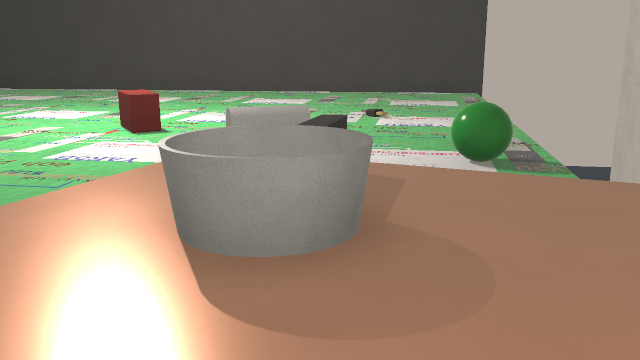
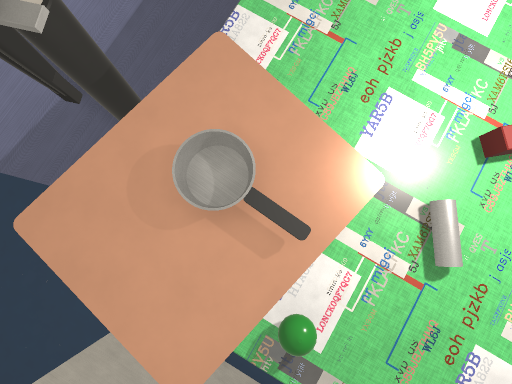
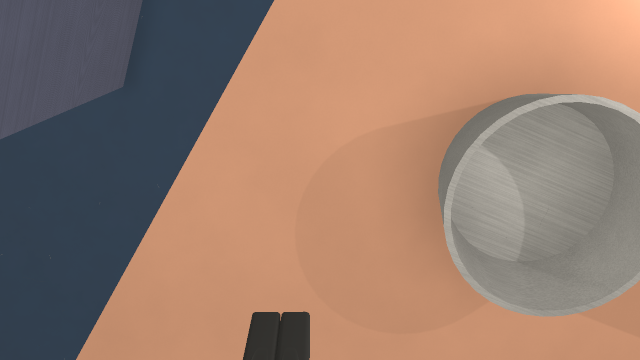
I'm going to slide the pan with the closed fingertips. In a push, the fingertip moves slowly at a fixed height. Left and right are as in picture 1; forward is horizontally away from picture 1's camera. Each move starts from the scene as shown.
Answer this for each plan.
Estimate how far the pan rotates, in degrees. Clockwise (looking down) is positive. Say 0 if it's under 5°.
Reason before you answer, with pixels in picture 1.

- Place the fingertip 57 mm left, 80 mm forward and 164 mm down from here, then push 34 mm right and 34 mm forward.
Center of mass: (273, 188)
Path: (143, 227) to (227, 207)
The line of the push goes through the center of mass.
That leaves almost no lever to turn it.
Answer: 0

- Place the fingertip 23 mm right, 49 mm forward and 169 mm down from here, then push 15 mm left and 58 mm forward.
Center of mass: (273, 188)
Path: (312, 261) to (284, 219)
The line of the push goes through the center of mass.
That leaves almost no lever to turn it.
Answer: 0
